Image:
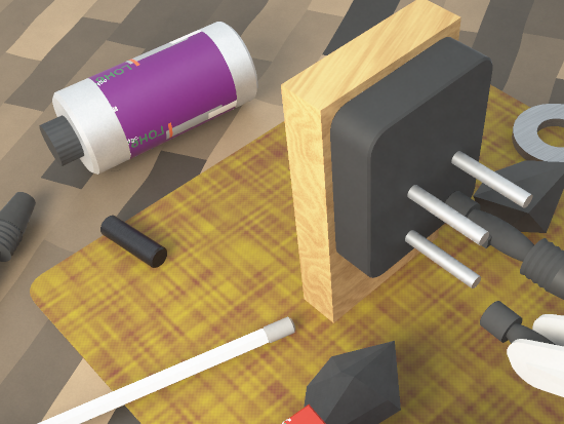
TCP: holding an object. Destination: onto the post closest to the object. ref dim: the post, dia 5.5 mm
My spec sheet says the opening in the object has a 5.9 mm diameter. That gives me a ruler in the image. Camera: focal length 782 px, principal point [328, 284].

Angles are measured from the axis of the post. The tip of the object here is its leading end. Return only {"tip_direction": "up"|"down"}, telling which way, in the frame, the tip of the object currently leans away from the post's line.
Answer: {"tip_direction": "up"}
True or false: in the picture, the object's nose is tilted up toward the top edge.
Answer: True
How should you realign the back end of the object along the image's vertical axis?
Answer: Tilt it up
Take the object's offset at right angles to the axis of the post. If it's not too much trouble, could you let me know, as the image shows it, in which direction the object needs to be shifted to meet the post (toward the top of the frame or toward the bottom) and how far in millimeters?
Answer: Toward the top of the frame, 6 mm
